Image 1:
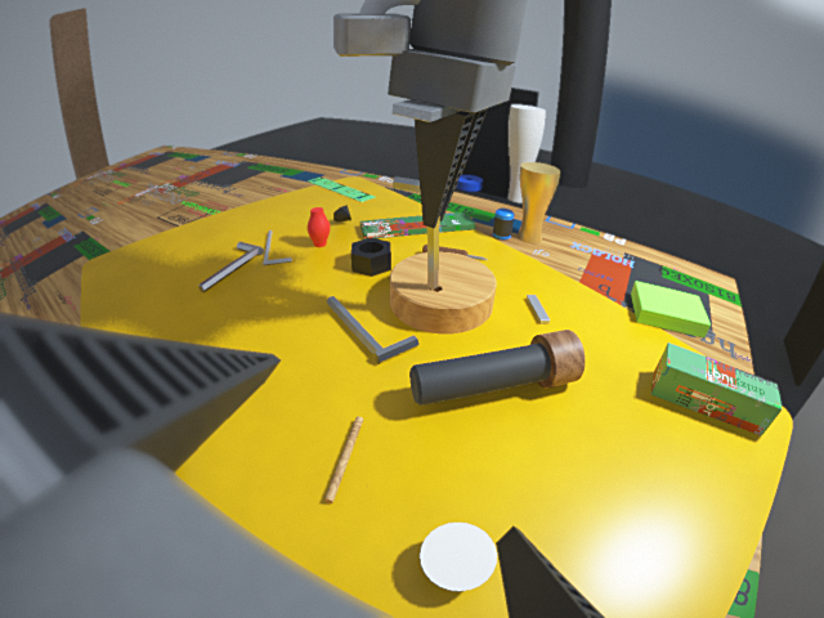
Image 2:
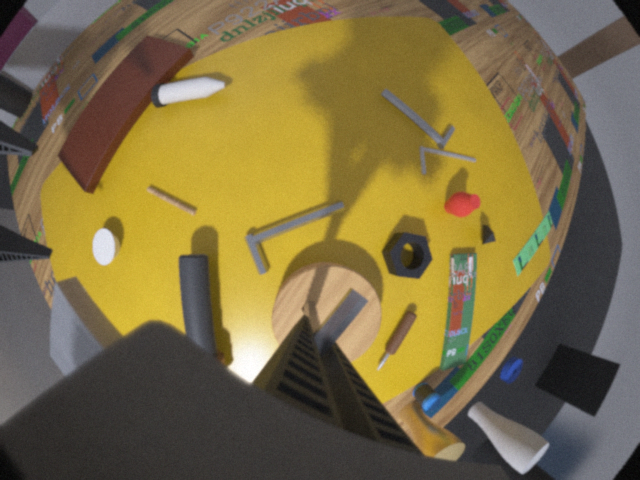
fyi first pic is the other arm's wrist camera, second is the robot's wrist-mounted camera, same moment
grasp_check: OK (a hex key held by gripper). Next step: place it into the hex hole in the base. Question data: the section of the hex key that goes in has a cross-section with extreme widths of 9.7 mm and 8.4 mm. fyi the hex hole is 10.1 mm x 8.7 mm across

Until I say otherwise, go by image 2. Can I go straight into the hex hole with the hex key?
No. Swing the hex key's rear end 2.2° right and 3.9° away from the camera, pivoting on its tip. Roll it 3.5° counterclockwise, as seen from its rear end. Shift the hex key 2.1 mm left and 2.0 mm away from the camera. Then push it straight in.
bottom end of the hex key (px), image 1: (432,286)
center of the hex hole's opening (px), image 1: (436,288)
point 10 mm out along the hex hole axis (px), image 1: (436,277)
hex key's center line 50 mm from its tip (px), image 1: (433,231)
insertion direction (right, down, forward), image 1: [-0.02, 0.81, 0.59]
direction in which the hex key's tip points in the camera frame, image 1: [0.02, 0.77, 0.64]
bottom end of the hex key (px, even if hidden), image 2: (310,306)
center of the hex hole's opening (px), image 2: (308,308)
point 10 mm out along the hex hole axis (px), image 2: (309,312)
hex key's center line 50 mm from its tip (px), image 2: (312,324)
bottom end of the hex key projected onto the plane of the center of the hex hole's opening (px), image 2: (310,305)
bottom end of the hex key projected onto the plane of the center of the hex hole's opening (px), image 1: (432,287)
